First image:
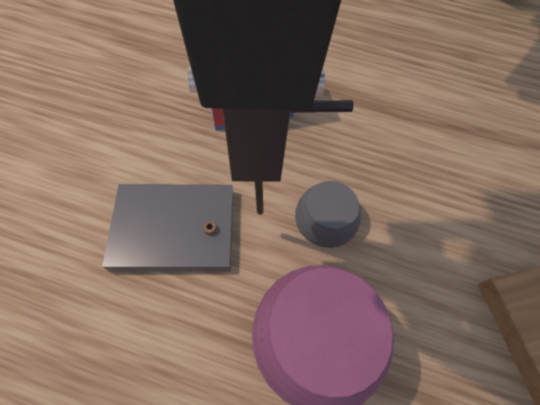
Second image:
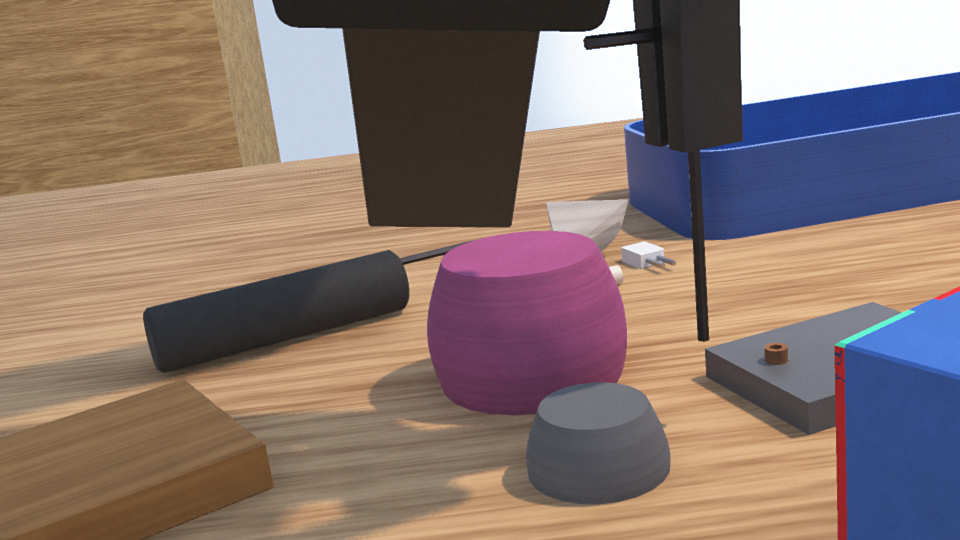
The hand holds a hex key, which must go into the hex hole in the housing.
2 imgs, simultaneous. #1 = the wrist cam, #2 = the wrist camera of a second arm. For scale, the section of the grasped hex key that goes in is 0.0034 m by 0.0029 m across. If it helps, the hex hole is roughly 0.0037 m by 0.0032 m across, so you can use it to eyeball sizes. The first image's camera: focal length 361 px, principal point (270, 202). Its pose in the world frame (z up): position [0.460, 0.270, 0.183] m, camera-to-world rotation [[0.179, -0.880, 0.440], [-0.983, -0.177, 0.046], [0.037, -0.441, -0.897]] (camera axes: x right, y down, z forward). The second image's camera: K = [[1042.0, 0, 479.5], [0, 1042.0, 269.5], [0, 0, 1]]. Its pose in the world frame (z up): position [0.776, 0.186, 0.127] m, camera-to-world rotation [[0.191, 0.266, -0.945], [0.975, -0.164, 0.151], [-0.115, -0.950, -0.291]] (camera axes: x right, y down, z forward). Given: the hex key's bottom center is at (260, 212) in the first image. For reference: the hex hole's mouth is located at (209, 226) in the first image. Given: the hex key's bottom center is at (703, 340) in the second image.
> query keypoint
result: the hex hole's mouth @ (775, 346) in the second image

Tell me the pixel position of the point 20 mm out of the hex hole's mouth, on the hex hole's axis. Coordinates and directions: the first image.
(204, 209)
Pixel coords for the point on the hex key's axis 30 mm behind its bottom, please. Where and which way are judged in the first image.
(258, 184)
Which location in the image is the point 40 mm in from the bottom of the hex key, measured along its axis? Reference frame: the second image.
(695, 190)
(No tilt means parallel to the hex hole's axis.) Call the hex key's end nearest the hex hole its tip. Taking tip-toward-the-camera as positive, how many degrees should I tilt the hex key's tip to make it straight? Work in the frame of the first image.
2 degrees
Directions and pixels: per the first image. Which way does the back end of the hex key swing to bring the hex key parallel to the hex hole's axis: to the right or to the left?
right
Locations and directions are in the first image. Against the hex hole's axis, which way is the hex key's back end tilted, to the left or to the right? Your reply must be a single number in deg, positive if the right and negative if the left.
-2
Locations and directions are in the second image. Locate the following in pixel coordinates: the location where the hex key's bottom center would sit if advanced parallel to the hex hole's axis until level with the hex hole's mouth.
(705, 373)
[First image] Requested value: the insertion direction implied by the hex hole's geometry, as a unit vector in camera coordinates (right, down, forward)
[-0.04, 0.44, 0.90]
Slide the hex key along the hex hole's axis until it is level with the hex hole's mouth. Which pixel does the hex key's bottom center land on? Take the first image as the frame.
(260, 220)
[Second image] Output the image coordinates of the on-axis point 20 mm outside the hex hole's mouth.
(773, 278)
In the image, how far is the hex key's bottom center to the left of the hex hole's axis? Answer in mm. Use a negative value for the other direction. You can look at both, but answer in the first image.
-25.8
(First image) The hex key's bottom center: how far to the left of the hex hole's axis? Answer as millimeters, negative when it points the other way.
-25.8
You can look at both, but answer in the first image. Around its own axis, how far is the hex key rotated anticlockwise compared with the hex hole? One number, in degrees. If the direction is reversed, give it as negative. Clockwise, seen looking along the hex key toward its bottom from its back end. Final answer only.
0
